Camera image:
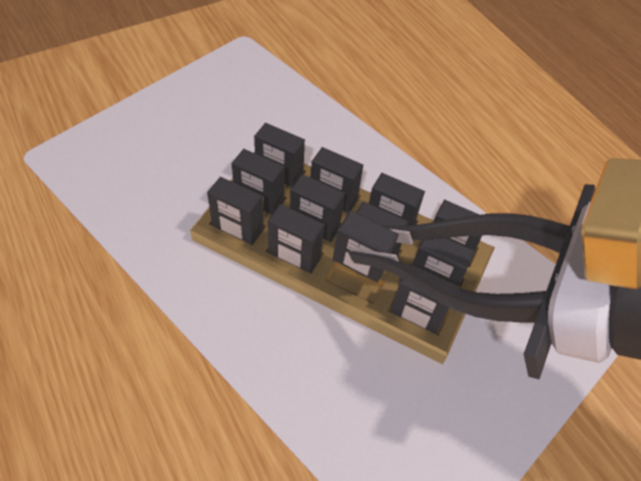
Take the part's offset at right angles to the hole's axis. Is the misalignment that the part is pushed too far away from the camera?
Yes
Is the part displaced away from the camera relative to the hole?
Yes
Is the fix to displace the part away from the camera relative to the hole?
No
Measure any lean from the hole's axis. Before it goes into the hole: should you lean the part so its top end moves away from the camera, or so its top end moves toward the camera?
away
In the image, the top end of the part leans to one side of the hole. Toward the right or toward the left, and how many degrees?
Toward the right, 2°
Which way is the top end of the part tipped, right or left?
It's tipped right.
